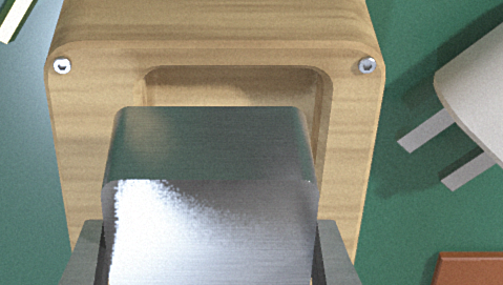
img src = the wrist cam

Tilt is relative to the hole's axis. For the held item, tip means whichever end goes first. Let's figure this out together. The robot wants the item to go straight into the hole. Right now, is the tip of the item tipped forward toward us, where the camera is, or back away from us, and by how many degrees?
Back away from us, 3 degrees.
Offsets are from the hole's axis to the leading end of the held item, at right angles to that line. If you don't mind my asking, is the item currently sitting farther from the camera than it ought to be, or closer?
closer
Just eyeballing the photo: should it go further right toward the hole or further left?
It should go further right.
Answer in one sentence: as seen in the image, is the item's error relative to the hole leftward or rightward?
Its error is leftward.
